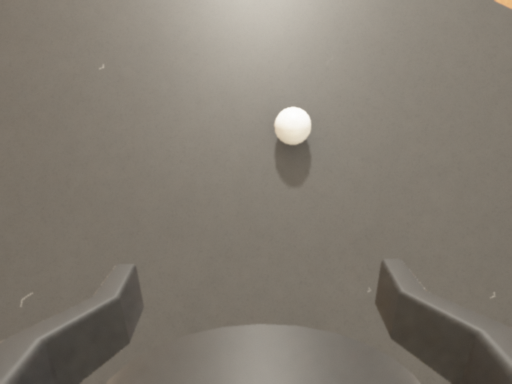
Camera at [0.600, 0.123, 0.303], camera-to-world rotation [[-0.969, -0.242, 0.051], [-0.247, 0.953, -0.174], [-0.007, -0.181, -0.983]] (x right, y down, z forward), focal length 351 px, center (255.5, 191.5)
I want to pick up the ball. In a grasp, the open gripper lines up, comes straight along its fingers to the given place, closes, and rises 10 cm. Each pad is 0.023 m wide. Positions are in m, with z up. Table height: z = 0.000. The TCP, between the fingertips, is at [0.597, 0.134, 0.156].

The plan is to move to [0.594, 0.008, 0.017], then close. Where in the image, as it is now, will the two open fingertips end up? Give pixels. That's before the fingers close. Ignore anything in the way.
[242, 126] and [354, 124]

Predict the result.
It's held firmly, and lifts cleanly.

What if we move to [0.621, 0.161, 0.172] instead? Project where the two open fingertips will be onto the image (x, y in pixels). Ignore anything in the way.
[37, 350] and [310, 345]

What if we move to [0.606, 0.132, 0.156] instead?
[120, 277] and [357, 272]

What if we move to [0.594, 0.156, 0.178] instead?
[106, 362] and [396, 357]

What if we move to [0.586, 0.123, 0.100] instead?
[196, 264] and [366, 260]

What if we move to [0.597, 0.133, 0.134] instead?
[156, 281] and [362, 277]

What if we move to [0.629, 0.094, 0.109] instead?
[134, 193] and [305, 190]

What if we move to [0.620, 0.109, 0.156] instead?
[105, 212] and [334, 208]
